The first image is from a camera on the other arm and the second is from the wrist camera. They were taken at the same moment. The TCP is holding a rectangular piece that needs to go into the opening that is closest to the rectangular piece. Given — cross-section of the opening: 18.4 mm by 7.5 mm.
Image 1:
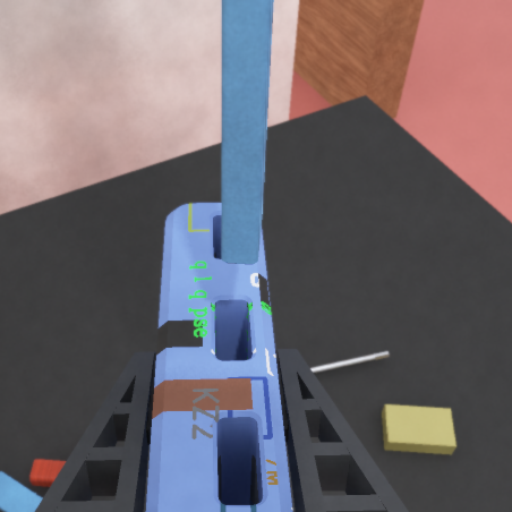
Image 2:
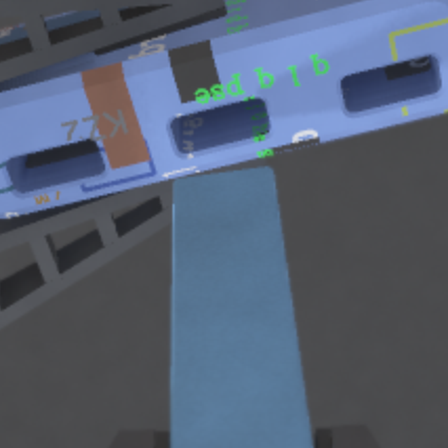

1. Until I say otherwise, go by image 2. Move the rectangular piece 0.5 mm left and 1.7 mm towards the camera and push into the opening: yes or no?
No. Turn the rectangular piece 6.7 deg counterclockwise, as seen from its rear end. Then make that move, and guide it straight in.
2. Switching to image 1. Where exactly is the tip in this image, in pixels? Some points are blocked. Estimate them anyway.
(242, 237)
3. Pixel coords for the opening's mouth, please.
(232, 326)
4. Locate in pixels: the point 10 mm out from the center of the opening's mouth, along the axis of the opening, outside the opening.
(232, 290)
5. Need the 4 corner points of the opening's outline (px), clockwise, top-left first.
(214, 297), (248, 296), (253, 357), (215, 358)
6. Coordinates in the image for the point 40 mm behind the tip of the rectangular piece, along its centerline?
(249, 4)
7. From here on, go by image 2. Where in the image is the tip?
(224, 188)
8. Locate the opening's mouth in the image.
(220, 127)
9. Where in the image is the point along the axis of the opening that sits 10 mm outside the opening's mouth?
(221, 149)
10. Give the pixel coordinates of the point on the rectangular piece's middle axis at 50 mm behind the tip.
(235, 344)
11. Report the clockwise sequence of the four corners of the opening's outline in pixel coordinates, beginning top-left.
(168, 120), (263, 97), (273, 134), (179, 157)
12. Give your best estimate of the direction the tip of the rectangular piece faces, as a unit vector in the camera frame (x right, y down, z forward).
[-0.06, -0.59, 0.81]
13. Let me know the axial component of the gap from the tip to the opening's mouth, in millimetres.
22.7 mm
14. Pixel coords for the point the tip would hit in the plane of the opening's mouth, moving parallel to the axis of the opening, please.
(223, 136)
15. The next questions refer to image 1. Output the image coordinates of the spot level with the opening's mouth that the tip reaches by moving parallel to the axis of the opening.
(241, 325)
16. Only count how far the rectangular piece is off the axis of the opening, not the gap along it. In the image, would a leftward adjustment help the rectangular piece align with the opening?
Yes
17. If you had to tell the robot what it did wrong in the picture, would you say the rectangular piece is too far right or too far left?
I'd say it's too far right.
